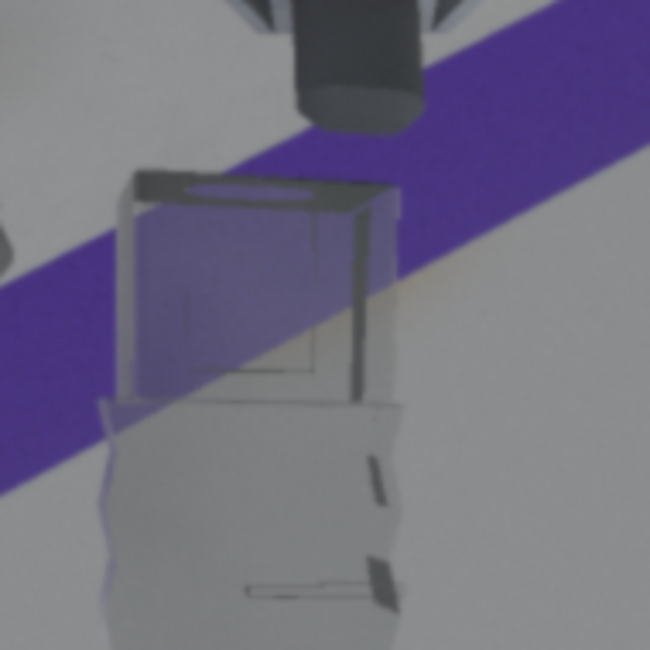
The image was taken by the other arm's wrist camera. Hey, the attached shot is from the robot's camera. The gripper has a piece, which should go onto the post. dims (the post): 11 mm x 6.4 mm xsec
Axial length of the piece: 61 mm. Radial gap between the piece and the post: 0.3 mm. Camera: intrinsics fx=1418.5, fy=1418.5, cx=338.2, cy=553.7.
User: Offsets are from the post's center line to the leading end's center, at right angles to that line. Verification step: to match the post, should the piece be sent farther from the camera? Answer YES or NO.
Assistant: NO
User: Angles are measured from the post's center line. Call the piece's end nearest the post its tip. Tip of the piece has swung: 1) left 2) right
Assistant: 2
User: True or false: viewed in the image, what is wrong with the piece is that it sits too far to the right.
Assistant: False
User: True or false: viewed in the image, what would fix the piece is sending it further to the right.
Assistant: True
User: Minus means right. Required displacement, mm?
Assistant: -10 mm
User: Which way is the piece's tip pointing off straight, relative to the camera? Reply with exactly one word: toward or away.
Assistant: toward
